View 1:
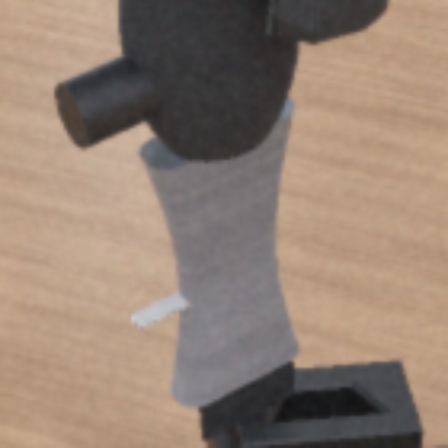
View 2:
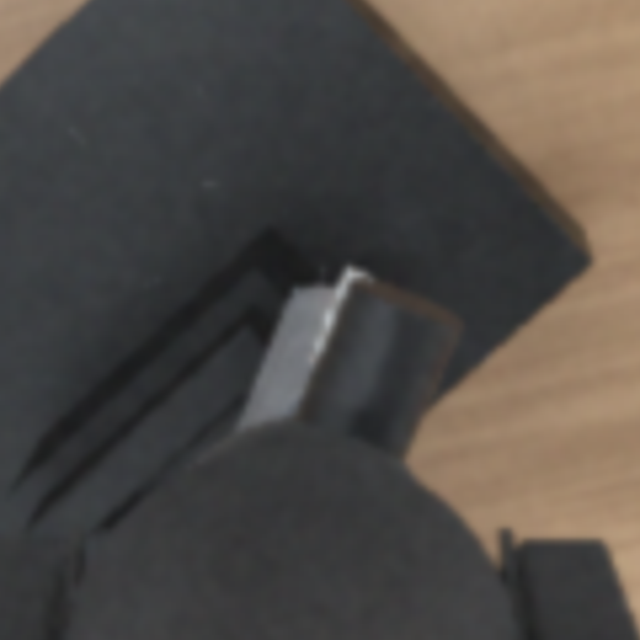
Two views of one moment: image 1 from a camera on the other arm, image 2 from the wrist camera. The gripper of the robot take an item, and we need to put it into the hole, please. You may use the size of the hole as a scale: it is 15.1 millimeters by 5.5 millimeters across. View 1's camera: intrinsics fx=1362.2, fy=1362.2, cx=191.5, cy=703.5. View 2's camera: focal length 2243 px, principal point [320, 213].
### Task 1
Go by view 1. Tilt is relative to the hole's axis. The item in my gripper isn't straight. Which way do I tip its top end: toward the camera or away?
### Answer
Away from the camera.

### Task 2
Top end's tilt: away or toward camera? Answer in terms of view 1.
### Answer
toward

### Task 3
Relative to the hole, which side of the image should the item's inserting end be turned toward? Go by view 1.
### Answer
Left

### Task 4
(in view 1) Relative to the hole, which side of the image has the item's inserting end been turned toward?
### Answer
Right

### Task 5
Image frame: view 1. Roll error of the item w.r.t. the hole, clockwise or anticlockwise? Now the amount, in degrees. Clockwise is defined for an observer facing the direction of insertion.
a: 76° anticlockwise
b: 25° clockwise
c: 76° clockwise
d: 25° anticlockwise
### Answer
d

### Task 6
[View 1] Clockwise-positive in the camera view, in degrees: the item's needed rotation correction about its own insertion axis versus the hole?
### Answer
25°

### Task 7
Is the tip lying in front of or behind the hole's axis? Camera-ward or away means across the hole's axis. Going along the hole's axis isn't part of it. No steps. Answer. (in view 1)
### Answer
in front

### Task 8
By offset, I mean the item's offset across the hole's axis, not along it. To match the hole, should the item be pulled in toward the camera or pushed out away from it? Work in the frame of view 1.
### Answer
Pushed out
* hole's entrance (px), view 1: [323, 400]
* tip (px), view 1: [238, 407]
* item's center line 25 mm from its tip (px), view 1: [226, 251]
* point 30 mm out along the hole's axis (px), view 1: [348, 205]
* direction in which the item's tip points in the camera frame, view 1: [0.08, 0.54, 0.84]
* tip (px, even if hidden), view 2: [291, 385]
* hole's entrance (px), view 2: [195, 494]
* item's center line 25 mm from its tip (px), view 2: [291, 468]
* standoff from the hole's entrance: 1 mm
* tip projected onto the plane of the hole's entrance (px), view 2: [293, 380]
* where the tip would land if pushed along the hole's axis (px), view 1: [237, 415]
